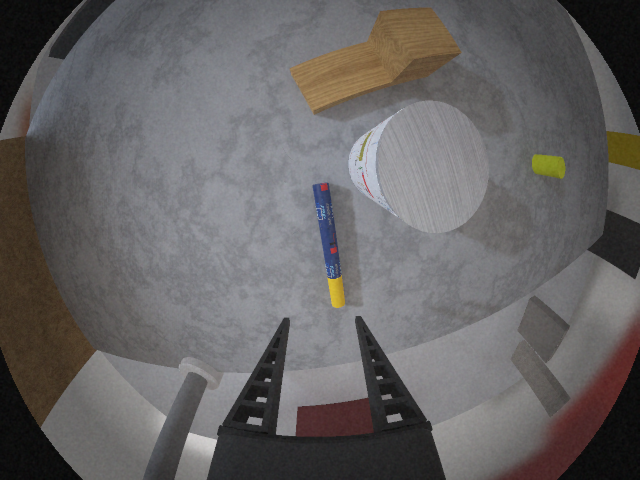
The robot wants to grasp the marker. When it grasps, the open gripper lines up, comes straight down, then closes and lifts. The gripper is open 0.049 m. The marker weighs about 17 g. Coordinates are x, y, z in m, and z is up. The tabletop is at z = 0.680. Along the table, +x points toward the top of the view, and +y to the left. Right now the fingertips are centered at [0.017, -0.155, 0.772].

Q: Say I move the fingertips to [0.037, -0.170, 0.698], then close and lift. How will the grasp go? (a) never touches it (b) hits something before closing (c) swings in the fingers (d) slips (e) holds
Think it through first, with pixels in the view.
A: Open fingertips: [311, 255] and [359, 254]
Their height above the table: 0.018 m
Way in: clear.
Between the pads: nothing. They close 0.002 m short of it.
Answer: a

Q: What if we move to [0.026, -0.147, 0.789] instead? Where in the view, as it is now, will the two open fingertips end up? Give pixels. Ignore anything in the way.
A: [273, 326] and [347, 326]

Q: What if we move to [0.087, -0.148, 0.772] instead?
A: [270, 230] and [351, 229]
